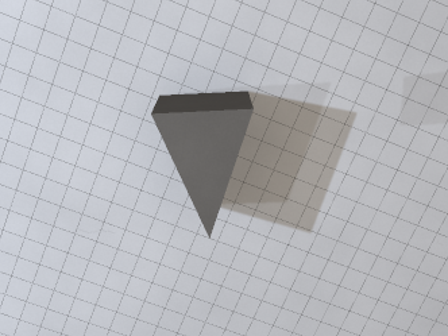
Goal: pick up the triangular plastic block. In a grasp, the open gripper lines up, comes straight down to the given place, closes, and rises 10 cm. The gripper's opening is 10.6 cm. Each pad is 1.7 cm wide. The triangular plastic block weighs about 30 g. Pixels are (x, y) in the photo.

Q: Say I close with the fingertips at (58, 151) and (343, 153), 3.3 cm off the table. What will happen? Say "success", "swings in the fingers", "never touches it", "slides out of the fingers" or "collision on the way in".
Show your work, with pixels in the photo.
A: Way in: clear.
The fingers overlap it by 0.3 cm from their tips.
Width at the pads: 3.0 cm
Once gripped, the pads press on it about 20° from head-on.
Weight: about 30 g
Center of mass: (205, 142), 0.1 cm horizontally from the middle of where it's gripped
The pads can hold that.
Answer: success
